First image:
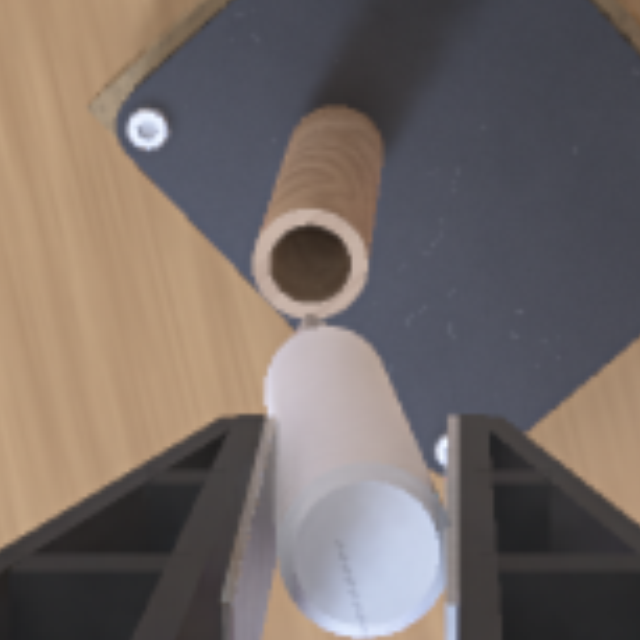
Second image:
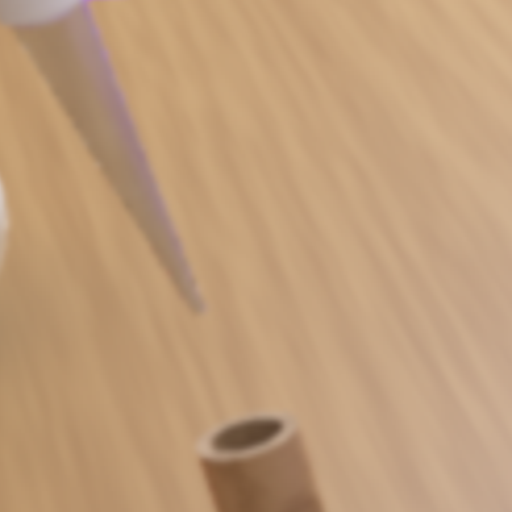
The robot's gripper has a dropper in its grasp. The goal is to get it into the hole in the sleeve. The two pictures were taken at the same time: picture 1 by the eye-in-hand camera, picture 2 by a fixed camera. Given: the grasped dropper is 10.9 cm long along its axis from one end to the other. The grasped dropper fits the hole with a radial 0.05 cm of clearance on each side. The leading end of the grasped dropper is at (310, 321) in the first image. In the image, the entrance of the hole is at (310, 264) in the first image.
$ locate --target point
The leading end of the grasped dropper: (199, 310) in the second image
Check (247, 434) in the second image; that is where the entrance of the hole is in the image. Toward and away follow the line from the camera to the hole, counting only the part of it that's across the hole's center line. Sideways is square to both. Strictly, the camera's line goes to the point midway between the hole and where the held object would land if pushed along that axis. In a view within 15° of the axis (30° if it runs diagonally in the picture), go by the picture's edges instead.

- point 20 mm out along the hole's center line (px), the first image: (298, 315)
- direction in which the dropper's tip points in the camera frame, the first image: [-0.10, -0.03, 0.99]
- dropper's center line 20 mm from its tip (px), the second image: (134, 182)
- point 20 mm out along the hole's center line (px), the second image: (203, 300)
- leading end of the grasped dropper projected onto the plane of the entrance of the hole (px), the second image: (238, 433)
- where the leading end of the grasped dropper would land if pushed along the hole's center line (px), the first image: (320, 273)
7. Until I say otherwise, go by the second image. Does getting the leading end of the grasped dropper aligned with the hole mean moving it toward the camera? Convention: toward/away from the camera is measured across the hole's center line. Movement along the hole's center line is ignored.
yes
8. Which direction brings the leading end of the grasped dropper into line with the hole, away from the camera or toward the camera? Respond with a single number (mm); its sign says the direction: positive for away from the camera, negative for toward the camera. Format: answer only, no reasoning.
-1
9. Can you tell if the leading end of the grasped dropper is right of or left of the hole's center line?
left
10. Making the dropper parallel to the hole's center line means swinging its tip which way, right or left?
left
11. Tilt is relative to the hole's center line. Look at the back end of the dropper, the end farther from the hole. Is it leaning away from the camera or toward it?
Toward it
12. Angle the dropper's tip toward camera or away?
toward
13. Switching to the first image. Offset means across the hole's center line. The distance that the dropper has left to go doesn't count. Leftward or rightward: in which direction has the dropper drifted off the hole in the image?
Rightward
